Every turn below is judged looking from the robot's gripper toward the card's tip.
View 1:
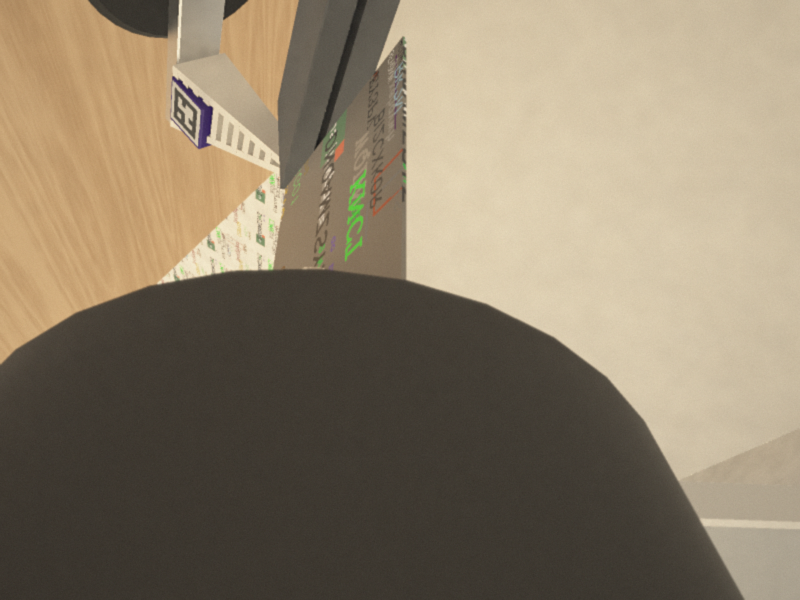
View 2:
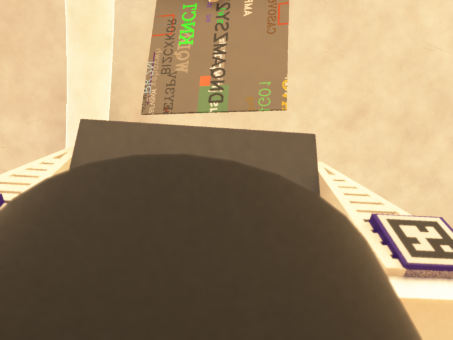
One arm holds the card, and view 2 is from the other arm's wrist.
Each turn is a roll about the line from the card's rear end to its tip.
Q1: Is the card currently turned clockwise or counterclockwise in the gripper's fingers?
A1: clockwise
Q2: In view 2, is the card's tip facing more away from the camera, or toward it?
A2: toward
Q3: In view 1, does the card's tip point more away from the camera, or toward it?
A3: away
